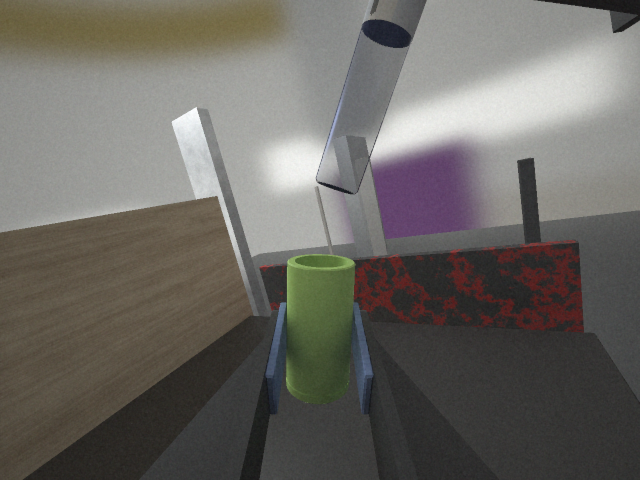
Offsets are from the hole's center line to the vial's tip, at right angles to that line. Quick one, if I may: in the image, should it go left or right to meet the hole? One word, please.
left

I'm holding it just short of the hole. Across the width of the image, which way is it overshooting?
To the right.

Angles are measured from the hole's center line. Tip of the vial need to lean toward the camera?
Yes

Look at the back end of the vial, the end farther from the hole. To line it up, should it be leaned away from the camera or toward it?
Away

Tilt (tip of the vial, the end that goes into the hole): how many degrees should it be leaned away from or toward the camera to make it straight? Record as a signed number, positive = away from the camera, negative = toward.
-8°

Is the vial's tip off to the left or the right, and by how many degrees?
The left, 16°

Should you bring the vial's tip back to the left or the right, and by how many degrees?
The right, 16°

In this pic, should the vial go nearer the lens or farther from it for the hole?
Nearer

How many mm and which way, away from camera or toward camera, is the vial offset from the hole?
3 mm away from the camera.

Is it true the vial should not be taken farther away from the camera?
Yes
